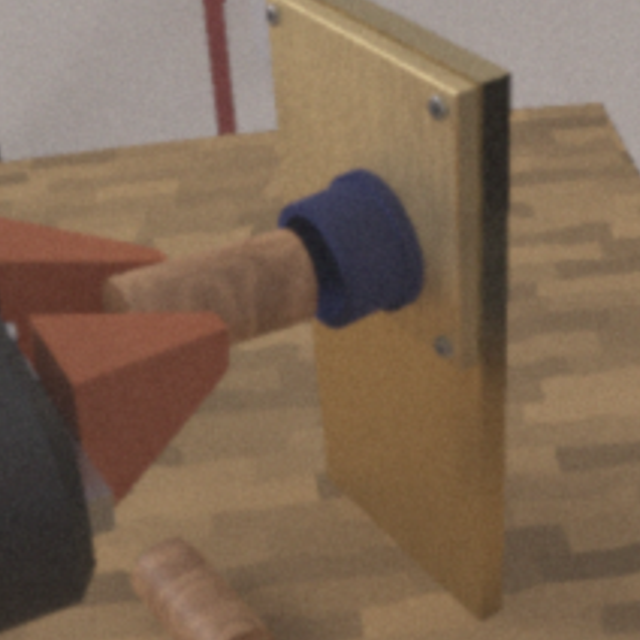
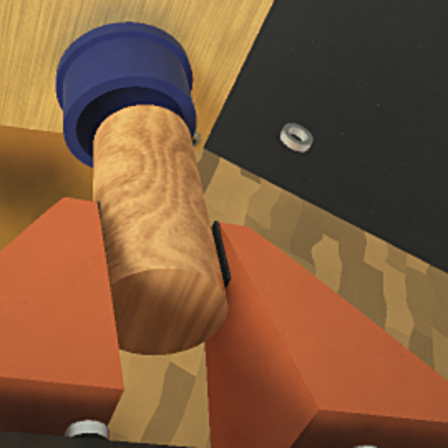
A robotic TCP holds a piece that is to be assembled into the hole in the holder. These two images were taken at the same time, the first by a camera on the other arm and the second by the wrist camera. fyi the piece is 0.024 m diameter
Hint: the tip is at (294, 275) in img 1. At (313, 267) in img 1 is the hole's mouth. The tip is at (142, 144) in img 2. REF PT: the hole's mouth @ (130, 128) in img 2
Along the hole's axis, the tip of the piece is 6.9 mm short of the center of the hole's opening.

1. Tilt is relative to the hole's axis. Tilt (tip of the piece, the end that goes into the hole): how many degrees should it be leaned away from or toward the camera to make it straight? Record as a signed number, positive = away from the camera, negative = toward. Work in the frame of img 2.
-6°
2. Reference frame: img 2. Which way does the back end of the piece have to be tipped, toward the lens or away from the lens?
Away from the lens
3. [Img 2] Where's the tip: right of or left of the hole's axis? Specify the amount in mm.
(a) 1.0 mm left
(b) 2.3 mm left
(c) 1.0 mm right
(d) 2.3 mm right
d
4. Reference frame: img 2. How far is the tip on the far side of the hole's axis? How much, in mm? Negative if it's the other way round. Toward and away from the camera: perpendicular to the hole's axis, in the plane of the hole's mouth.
-0.7
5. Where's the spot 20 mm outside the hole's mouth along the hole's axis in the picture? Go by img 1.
(245, 297)
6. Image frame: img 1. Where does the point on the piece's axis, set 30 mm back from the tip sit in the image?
(183, 308)
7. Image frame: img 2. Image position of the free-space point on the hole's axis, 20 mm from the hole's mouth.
(139, 189)
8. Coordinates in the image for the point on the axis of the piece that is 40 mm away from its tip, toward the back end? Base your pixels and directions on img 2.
(157, 283)
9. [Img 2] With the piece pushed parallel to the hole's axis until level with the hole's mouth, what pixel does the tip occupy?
(139, 125)
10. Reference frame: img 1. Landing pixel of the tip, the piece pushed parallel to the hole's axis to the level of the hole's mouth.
(317, 265)
